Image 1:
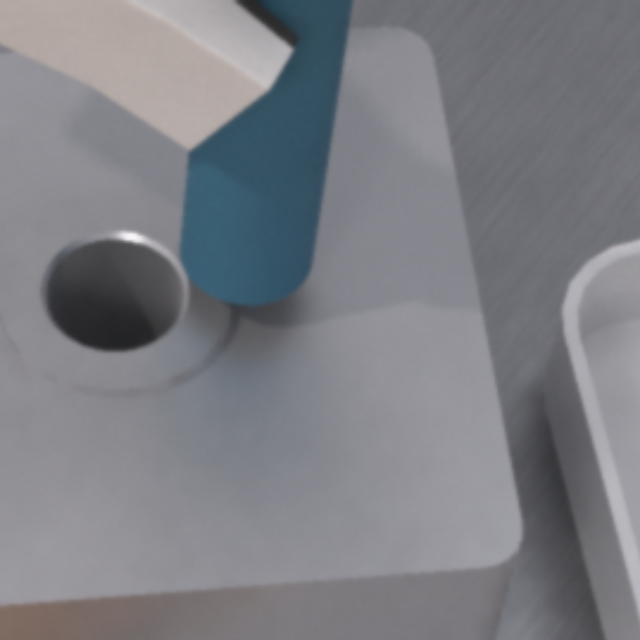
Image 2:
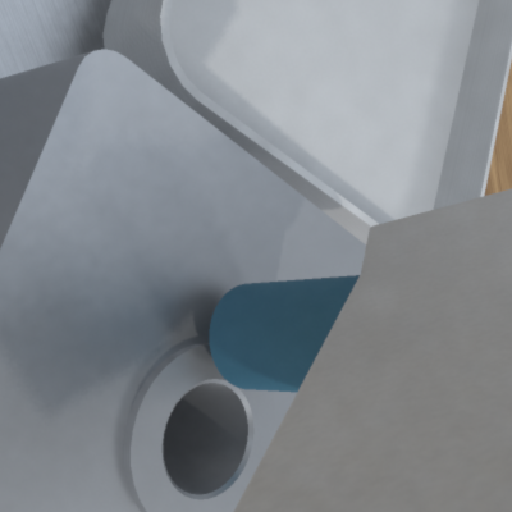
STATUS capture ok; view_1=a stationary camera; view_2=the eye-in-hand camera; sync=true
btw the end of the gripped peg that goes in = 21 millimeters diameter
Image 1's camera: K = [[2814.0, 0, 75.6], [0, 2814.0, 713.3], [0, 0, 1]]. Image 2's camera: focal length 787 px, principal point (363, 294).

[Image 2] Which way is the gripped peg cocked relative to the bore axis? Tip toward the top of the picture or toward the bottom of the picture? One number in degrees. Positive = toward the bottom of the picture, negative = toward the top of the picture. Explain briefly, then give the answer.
Tip at (251, 336)
10 mm back along its center line: (286, 336)
If it were straight, that would be at (288, 339)
The difference has a component of 2.6 px toward the top of the picture
At about 5.27 px/mm, that's 2.6 / 5.27 = 0.5 mm
Its tail end leans asin(0.5 / 10) = 3° that way, so its tip points toward the bottom of the picture
=> 3

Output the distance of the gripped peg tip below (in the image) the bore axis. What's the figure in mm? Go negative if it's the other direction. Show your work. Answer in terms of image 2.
Tip at (251, 336), bore at (210, 438)
Gap along the axis ≈ 4.5 mm
Pushed straight in, it lands at (235, 335)
Its miss has a component of 105.9 px toward the top of the picture
Scale that way ≈ 5.09 px/mm
Offset = 105.9 / 5.09 = 20.8 mm
=> -20.8

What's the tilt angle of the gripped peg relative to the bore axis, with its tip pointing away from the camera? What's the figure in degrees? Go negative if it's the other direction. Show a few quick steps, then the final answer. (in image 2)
Tip at (251, 336)
10 mm back along its center line: (286, 336)
If it were straight, that would be at (288, 339)
The difference has a component of 1.8 px nearer to the camera
At about 3.63 px/mm, that's 1.8 / 3.63 = 0.5 mm
Its tail end leans asin(0.5 / 10) = 3° that way, so its tip points further from the camera
=> 3

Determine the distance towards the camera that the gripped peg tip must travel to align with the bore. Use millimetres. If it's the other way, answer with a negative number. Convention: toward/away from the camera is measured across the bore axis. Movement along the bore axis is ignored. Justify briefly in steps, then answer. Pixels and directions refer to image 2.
Image 2: tip at (251, 336), bore at (210, 438)
Image 1: tip at (246, 253), bore at (115, 291)
Let g be the gap along the axis, d the offset away from image 2's camera, and s the offset downward in image 2
s ≈ -20.8 mm
In image 2 it looks 3.3 mm out along the axis: 0.68 g + 0.73 d + 0.07 s = 3.3
In image 1 it looks 6.2 mm out along the axis: 0.59 g - 0.76 d - 0.25 s = 6.2
Solving: g = 4.6 mm, d = 2.2 mm
=> 2.2
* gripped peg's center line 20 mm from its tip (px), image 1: (257, 165)
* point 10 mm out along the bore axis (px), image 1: (115, 252)
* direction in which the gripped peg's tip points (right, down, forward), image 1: [-0.03, 0.52, 0.85]
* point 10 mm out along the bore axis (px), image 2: (246, 445)
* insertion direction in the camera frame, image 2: [-0.79, -0.02, 0.61]
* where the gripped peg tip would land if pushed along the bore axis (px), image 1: (245, 270)

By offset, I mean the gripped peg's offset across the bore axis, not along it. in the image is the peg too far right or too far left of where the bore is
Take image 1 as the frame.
too far right

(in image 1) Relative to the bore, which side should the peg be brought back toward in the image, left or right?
Left
